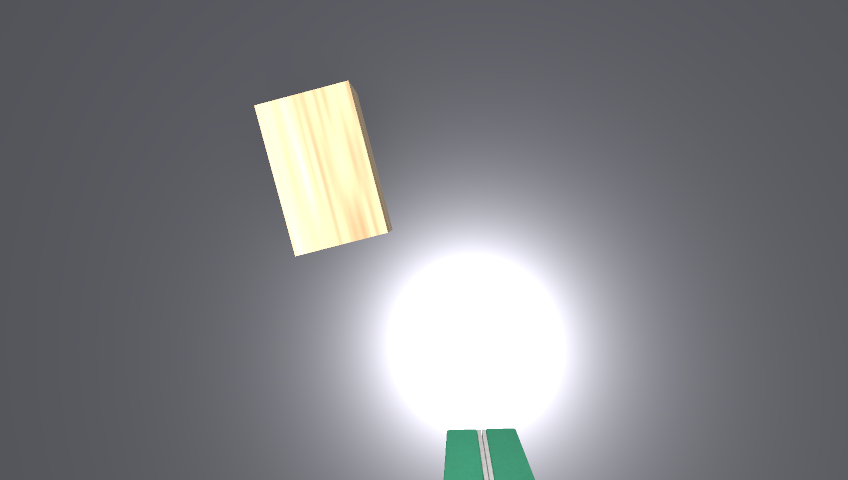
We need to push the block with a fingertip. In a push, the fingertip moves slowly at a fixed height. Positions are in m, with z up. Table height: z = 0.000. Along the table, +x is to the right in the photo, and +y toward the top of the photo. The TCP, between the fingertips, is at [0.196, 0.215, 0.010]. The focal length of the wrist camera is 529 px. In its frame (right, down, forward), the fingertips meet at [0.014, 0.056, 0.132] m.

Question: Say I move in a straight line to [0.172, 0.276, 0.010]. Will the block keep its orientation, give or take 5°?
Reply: No.

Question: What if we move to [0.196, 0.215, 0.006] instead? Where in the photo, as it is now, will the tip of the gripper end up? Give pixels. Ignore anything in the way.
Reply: [480, 455]

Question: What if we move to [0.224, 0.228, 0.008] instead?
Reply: [590, 411]
